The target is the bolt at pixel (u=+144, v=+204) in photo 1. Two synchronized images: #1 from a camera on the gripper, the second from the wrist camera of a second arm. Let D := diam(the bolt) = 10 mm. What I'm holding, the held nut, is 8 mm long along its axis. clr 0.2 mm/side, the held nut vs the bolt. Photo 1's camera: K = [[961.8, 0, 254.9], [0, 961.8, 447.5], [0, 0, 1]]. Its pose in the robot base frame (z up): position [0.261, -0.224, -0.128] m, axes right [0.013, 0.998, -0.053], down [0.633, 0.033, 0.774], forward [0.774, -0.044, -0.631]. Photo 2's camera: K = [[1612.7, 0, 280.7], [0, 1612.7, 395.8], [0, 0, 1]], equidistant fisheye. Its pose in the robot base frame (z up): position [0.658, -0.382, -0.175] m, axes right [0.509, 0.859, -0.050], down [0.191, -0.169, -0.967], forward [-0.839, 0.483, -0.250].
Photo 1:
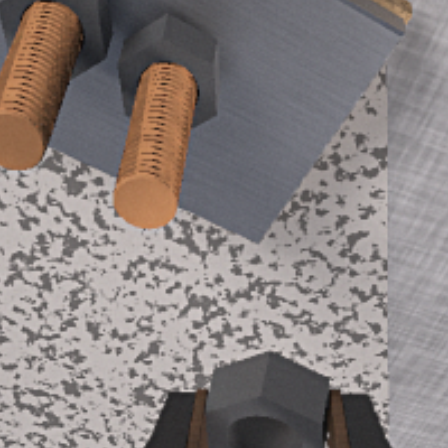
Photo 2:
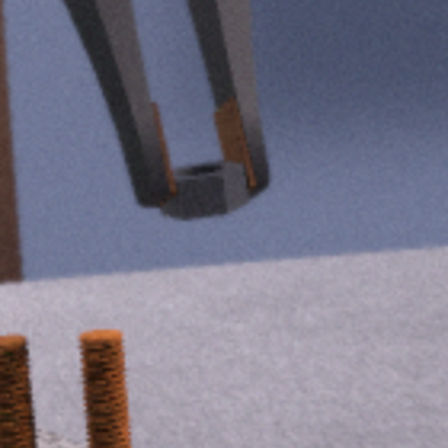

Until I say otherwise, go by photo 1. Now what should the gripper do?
Swing the held nut's rear end 6 degrees right and 2 degrees toward the camera, pivoting on its leading end. Move the held nut 21.8 mm left and 10.0 mm toward the camera. Then guide it straight on.
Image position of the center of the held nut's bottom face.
(273, 394)
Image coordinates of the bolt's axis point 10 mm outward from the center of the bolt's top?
(136, 247)
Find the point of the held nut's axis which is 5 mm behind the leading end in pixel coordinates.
(267, 421)
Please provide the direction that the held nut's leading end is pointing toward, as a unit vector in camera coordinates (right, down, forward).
[0.16, -0.78, 0.60]
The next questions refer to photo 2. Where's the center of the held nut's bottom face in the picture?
(205, 209)
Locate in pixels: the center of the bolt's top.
(100, 333)
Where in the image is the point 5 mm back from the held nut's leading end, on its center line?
(201, 186)
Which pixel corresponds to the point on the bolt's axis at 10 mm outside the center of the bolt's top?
(97, 287)
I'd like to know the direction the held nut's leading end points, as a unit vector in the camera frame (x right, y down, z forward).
[0.13, 0.94, 0.32]
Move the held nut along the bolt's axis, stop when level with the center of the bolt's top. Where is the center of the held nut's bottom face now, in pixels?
(212, 329)
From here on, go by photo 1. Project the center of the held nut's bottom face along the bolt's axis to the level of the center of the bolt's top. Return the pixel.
(280, 275)
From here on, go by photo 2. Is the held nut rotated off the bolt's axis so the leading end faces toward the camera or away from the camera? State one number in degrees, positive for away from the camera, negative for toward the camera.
4
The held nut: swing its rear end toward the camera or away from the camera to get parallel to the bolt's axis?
Away
